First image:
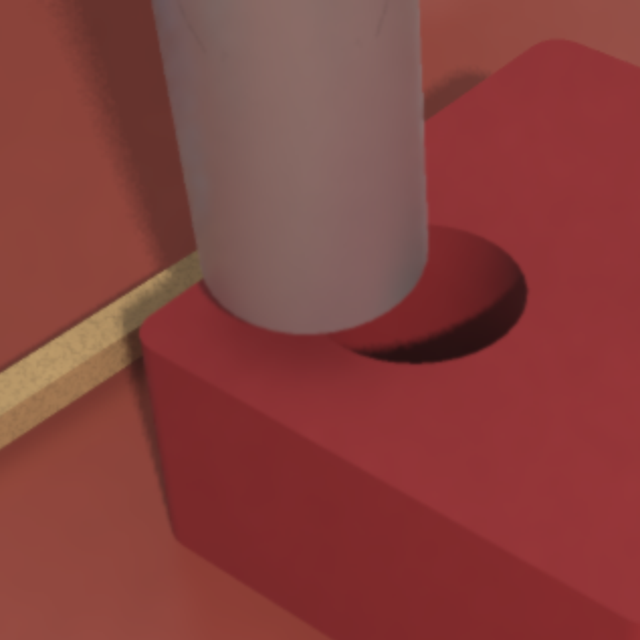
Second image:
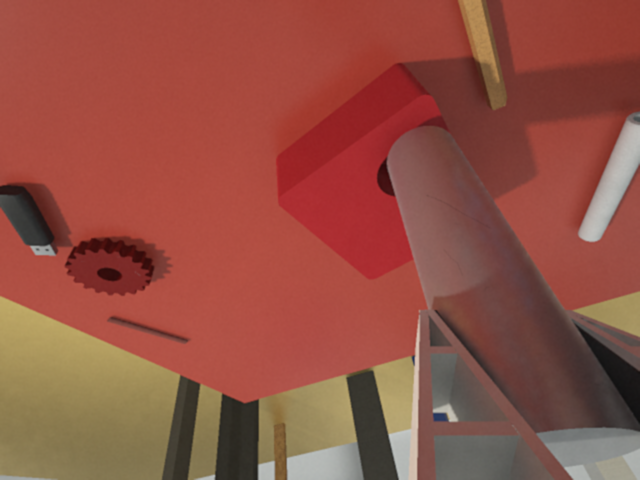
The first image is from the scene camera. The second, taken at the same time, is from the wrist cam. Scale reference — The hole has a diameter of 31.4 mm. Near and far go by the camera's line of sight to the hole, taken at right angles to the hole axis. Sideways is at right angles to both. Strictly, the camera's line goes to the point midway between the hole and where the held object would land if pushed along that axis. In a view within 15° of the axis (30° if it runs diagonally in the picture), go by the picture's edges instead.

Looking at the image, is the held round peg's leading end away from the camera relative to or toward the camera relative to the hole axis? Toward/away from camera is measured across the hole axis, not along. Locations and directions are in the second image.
Toward

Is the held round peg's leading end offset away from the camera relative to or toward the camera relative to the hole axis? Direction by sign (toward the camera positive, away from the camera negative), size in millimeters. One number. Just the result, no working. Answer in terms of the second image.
11.0

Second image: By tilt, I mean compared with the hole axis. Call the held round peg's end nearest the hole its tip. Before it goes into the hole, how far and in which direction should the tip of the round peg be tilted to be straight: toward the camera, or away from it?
6° toward the camera

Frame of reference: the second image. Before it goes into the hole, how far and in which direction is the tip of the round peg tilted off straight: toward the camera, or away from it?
6° away from the camera

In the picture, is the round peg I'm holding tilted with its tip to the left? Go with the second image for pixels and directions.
No

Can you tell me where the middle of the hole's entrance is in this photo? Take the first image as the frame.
(416, 290)

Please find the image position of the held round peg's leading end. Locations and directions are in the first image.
(314, 250)

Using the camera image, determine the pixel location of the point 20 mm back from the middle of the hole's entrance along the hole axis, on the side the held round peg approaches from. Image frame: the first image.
(414, 172)

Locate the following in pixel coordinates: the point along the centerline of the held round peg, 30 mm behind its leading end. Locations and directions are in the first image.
(294, 74)

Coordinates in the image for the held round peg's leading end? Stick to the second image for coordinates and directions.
(421, 158)

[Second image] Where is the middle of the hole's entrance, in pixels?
(407, 172)

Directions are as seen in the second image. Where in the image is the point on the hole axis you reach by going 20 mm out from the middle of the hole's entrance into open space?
(420, 197)

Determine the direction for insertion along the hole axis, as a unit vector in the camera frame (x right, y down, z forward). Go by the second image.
[-0.12, -0.72, 0.68]

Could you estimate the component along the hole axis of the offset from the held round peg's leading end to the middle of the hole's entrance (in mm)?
9.2 mm

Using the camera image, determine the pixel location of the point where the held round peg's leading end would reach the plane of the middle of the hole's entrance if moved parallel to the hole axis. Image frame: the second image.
(414, 147)

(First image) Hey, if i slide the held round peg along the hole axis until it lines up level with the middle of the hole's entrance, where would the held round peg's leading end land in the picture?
(317, 302)

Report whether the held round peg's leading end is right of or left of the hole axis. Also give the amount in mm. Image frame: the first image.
Left, 13.9 mm
